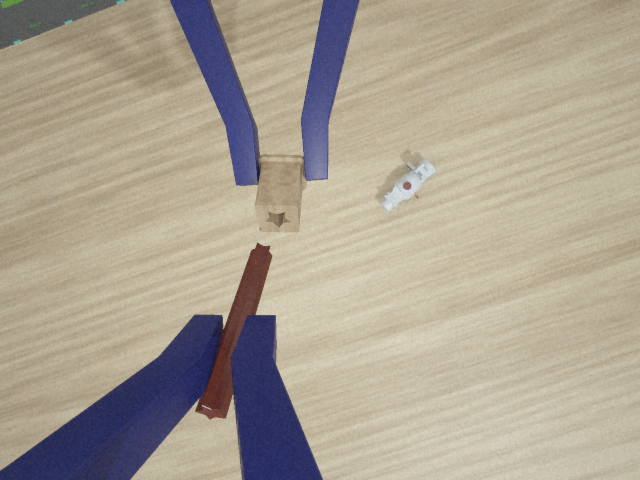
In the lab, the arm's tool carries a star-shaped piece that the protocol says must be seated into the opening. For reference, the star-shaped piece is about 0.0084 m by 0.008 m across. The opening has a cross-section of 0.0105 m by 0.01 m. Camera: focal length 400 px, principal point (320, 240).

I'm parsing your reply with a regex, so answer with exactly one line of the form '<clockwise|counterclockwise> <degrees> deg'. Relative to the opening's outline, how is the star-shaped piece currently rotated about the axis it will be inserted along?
clockwise 13 deg
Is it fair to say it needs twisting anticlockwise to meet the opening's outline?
Yes
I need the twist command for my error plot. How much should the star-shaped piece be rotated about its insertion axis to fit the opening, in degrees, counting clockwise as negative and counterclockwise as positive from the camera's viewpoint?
13°
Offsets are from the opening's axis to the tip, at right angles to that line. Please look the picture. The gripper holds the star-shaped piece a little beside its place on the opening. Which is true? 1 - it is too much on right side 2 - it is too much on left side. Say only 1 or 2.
2
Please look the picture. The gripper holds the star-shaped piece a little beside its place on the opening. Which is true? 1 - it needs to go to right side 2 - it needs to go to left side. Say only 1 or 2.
1
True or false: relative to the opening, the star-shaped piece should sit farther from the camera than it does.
False
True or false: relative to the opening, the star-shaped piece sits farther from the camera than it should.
True
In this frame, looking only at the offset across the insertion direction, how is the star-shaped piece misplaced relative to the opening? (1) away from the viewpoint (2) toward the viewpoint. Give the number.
1
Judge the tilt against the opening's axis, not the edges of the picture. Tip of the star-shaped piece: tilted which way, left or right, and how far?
7° to the right
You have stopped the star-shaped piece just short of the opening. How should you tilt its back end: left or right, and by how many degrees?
Right, 7°
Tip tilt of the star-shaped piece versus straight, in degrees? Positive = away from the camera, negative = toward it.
+12°
